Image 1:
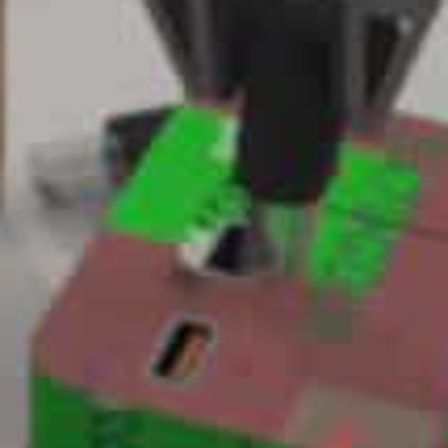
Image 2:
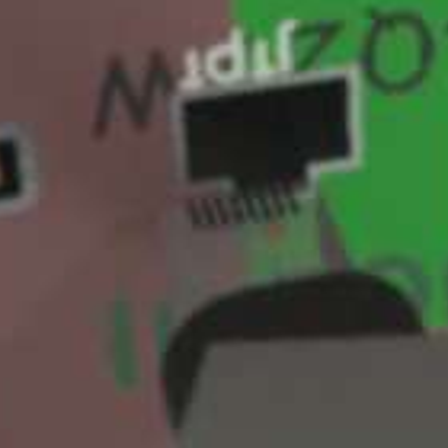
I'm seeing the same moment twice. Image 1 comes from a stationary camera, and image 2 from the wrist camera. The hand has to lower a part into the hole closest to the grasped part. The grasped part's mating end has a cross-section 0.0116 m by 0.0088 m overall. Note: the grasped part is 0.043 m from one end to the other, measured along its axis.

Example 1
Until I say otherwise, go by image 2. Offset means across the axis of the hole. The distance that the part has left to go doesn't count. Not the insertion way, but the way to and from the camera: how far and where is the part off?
5.1 mm too far from the camera
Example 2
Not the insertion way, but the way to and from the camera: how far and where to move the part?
5.1 mm closer to the camera
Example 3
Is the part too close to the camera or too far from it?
Too far
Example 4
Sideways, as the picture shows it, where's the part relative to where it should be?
Too far left
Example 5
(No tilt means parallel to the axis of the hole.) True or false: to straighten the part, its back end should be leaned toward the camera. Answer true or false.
true
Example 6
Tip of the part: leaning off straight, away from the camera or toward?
Toward
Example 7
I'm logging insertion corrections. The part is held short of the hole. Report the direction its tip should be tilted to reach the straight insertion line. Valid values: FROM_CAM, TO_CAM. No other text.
FROM_CAM
